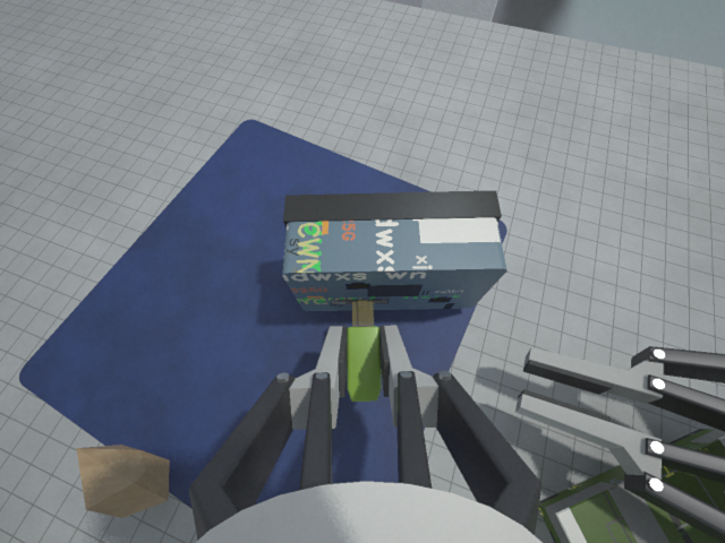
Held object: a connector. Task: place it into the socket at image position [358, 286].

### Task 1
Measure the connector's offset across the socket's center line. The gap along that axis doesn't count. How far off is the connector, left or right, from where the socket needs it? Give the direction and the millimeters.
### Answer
2 mm right
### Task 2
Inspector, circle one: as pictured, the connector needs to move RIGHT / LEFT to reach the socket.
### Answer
Left
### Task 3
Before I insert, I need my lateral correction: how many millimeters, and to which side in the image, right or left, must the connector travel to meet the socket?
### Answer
2 mm, left
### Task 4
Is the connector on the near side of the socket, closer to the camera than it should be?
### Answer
No
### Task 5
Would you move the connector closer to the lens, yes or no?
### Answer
Yes
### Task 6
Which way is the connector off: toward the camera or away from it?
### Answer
Away from the camera, 9 mm.
